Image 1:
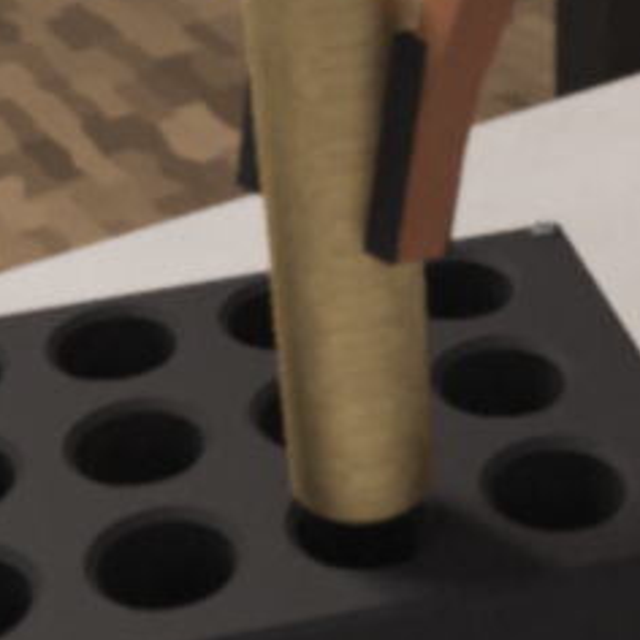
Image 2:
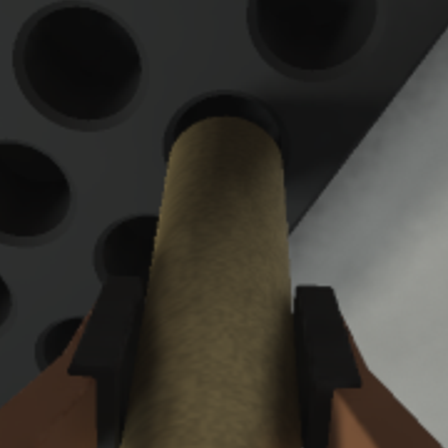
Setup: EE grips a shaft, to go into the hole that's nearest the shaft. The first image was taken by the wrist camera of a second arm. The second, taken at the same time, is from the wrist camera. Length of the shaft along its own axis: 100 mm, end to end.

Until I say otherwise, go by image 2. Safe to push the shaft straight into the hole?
Yes. It's lined up and straight, so guide it straight in.
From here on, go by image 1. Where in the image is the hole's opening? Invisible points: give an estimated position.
(364,518)
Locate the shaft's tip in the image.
(362,483)
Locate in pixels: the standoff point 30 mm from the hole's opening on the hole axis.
(354,378)
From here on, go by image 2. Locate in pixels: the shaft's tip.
(225,166)
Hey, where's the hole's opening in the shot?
(226,150)
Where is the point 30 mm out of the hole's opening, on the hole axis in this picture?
(223,219)
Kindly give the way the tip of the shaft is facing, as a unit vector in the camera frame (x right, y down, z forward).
[-0.01, -0.59, 0.81]
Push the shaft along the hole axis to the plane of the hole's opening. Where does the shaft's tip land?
(226,150)
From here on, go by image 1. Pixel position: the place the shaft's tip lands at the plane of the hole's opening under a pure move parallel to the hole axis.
(364,518)
